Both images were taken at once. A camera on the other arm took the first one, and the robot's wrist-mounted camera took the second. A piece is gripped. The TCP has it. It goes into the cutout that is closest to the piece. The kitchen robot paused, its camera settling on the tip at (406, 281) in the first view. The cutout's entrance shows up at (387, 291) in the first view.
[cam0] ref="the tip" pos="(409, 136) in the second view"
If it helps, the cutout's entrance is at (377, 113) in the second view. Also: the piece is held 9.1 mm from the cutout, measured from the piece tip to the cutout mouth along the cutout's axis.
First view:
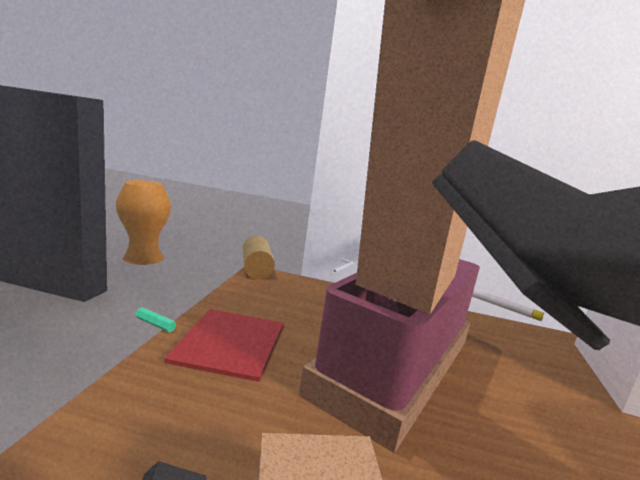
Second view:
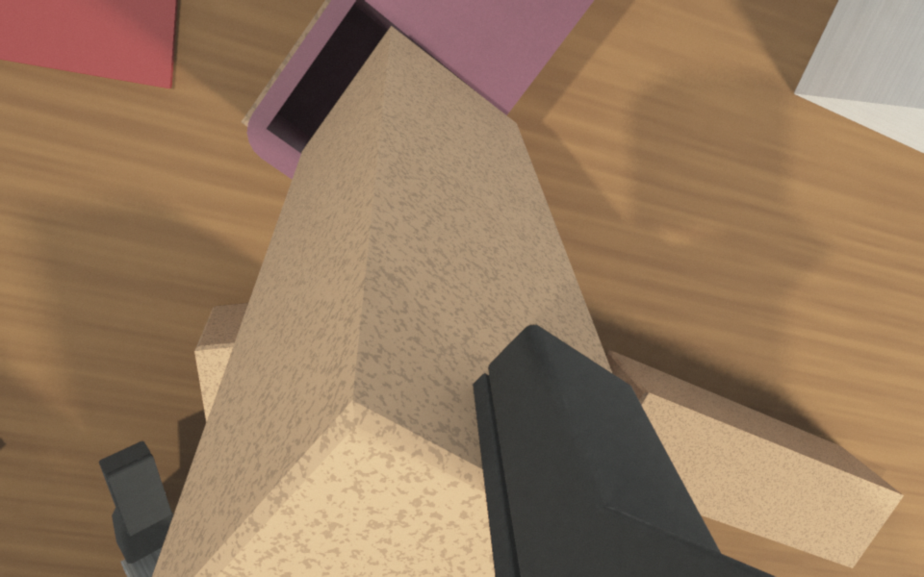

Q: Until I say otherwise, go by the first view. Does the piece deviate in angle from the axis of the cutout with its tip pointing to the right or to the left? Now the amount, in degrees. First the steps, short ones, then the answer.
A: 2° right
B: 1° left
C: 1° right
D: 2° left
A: Tip at (406, 281)
50 mm back along its center line: (421, 198)
If it were straight, that would be at (425, 193)
The difference has a component of 3.3 px to the left
At about 2.04 px/mm, that's 3.3 / 2.04 = 1.6 mm
Its tail end leans asin(1.6 / 50) = 2° that way, so its tip points to the right
=> A
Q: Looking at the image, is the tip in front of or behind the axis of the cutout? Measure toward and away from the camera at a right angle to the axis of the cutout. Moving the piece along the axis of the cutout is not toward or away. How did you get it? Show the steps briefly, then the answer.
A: Tip at (406, 281), cutout at (387, 291)
Gap along the axis ≈ 9.1 mm
Pushed straight in, it lands at (403, 296)
Its miss has a component of 1.6 px toward the viewer
Scale that way ≈ 0.66 px/mm
Offset = 1.6 / 0.66 = 2.4 mm
=> In front
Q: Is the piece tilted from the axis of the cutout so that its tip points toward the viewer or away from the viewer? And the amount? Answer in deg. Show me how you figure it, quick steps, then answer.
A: If it were straight, the piece would be seen about 70° from end-on
It's seen about 56° from end-on
Its tail end leans 70 - 56 = 14° toward the viewer, so its tip points away from the viewer
=> 14° away
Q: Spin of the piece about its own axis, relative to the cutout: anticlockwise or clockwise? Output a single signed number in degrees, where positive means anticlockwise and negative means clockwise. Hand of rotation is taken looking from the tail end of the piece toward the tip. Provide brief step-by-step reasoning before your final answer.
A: Across its tip, its midline runs from (374, 270) to (440, 294)
Matched to the cutout, that would run from (375, 269) to (440, 295)
So it's rolled about 1° anticlockwise
=> 1
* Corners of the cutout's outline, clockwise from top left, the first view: (335, 288), (370, 271), (435, 293), (409, 317)
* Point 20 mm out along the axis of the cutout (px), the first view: (393, 258)
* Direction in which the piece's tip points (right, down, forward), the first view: [-0.04, 0.87, 0.48]
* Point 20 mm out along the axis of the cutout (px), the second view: (382, 120)
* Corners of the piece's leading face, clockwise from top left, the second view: (392, 31), (509, 122), (423, 225), (308, 149)
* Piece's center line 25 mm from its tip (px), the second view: (409, 171)
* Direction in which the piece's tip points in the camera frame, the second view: [-0.07, -0.52, 0.85]
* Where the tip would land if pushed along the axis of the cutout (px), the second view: (405, 131)
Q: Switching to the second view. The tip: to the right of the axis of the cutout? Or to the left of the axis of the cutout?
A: Right
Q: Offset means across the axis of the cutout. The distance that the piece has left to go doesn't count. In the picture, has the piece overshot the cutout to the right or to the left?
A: It has overshot to the right.
